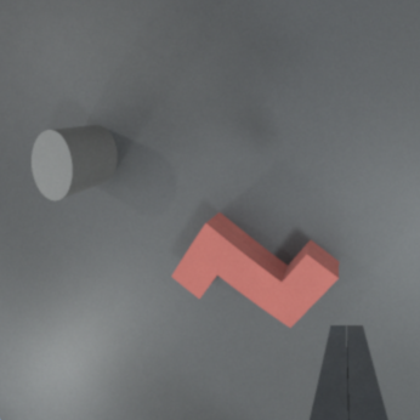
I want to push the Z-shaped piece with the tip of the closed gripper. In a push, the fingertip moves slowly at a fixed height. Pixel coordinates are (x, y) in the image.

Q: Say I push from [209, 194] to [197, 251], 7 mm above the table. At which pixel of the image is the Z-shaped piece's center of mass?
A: [253, 270]

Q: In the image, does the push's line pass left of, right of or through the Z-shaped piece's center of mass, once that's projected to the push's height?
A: Left of it

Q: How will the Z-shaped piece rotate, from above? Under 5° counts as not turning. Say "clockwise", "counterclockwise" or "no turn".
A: counterclockwise
